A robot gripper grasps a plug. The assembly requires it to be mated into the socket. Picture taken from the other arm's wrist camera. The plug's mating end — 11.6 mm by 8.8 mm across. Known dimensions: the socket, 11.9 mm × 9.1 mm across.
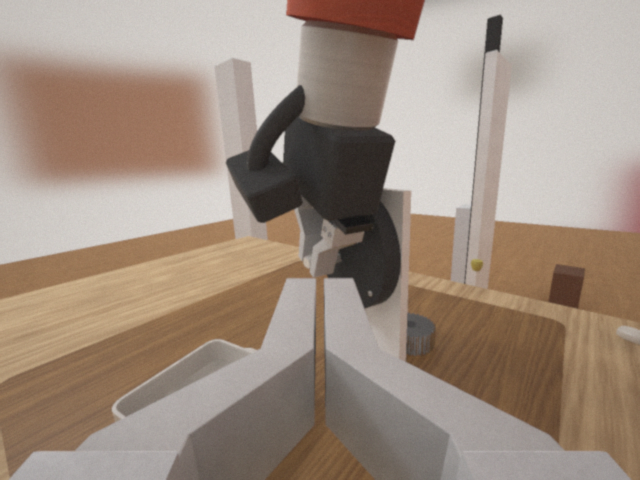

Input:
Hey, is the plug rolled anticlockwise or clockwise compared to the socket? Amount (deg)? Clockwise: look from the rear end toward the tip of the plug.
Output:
Unclear from this view: somewhere between 29.0° clockwise and 11.0° anticlockwise. I'd look again from closer, or from another side.
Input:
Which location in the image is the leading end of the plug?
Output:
(337, 256)
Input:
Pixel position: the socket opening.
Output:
(337, 256)
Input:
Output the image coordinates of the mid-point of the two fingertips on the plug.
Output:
(315, 264)
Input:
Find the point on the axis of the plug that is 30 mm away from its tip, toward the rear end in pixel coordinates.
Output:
(310, 262)
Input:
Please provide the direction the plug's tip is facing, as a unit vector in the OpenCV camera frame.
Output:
[0.88, -0.16, 0.44]
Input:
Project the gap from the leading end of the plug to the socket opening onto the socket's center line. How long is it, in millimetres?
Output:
0.2 mm
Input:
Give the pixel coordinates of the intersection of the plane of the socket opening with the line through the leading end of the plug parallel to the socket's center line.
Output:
(337, 256)
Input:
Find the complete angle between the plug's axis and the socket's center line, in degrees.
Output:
0.2°
